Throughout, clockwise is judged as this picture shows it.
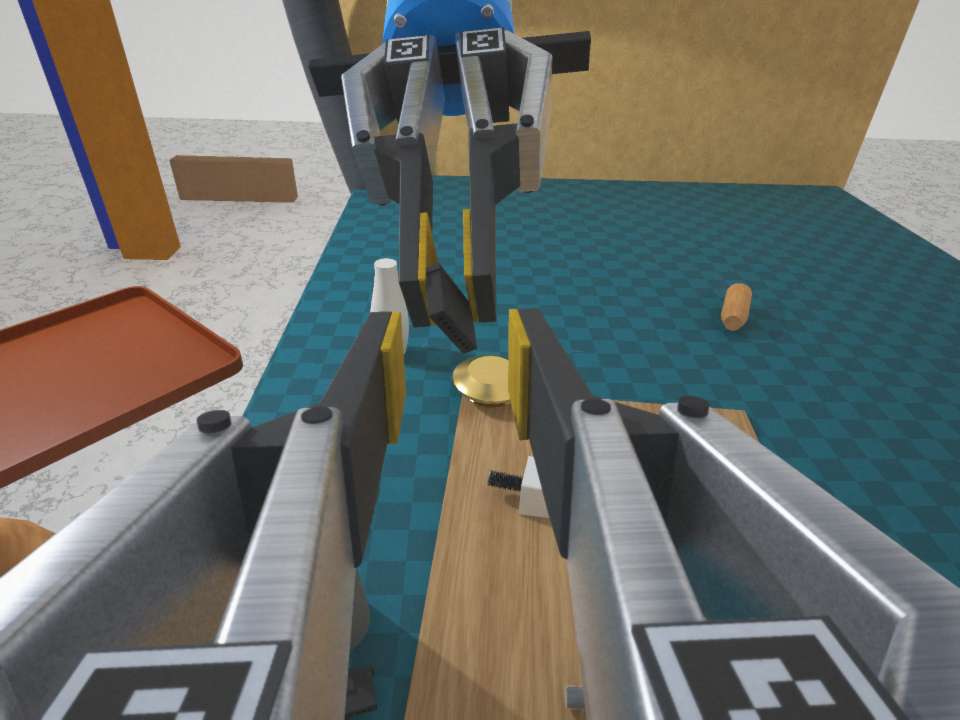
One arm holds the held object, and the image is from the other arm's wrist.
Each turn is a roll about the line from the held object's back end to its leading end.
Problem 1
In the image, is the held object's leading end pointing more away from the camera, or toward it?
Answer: Toward

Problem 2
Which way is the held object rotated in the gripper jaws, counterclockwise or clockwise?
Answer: Counterclockwise
